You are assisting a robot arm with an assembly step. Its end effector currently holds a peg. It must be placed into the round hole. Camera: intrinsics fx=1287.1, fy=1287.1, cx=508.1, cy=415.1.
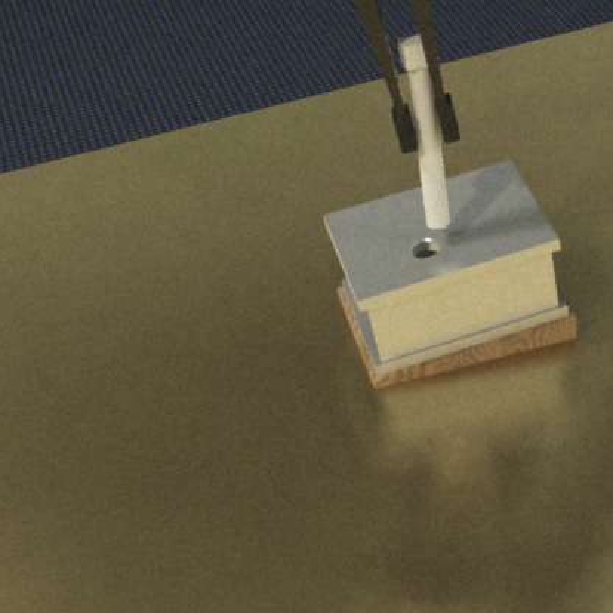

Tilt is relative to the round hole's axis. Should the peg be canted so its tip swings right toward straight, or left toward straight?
Right
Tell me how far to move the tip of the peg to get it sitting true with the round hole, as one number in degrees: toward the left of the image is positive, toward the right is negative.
-4.0°
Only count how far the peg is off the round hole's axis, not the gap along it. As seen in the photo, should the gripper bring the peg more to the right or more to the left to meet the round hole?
It should bring it more to the left.
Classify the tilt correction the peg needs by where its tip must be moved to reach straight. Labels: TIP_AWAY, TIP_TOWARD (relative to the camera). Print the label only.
TIP_AWAY
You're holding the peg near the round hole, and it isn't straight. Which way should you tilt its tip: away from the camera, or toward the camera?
away
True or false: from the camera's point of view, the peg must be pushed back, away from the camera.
False
